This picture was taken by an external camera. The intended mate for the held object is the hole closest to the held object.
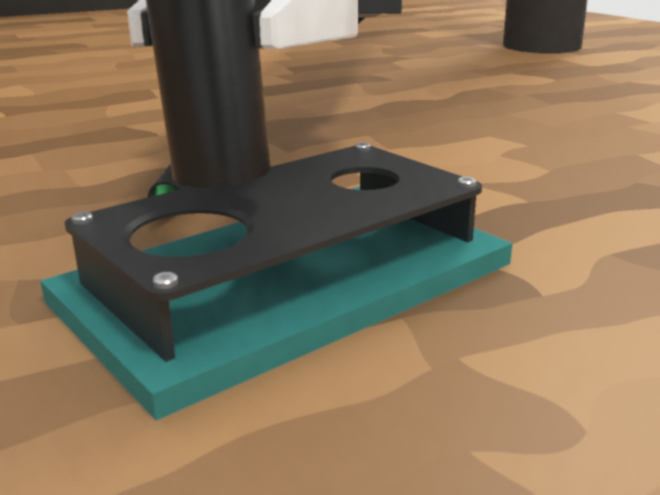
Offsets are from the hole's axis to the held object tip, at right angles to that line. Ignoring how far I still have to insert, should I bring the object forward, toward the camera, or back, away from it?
I should bring it forward.
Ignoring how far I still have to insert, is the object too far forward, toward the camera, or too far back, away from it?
It's too far back.
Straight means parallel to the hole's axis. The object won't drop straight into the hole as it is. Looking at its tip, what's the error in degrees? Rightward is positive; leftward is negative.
+3°
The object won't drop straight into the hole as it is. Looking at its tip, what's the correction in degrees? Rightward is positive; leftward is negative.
-3°
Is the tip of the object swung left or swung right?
It's swung right.
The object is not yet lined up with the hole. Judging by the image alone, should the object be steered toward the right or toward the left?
Toward the left
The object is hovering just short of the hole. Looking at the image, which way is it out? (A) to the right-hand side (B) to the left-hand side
A
